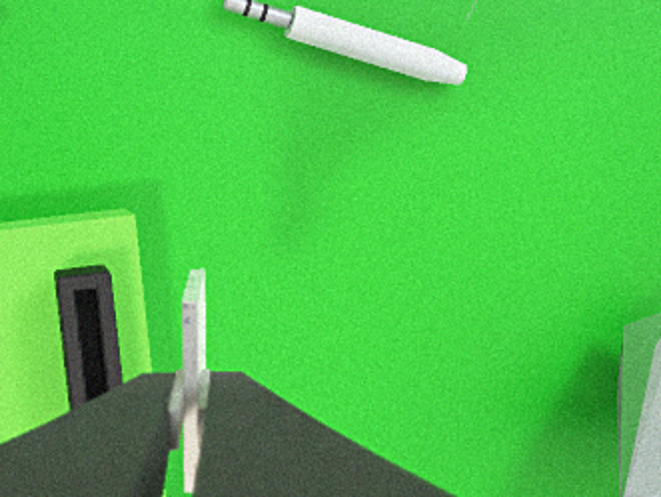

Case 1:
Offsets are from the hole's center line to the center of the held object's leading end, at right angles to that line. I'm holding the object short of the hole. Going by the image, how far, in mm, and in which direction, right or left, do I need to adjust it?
13.4 mm, left
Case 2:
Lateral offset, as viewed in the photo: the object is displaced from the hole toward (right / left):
Right
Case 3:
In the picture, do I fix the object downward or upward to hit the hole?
Fix it downward in the picture.
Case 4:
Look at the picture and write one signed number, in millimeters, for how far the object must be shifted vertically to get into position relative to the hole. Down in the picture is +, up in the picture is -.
+7.8 mm
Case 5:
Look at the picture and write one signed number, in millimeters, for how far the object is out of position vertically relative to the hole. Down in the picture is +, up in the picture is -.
-7.8 mm
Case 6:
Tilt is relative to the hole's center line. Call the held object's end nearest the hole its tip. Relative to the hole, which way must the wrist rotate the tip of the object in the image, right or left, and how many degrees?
Left, 11 degrees
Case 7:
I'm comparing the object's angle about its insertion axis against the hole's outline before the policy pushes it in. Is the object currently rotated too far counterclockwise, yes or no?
No.
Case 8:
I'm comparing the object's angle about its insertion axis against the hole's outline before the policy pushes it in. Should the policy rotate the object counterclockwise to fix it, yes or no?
Yes.
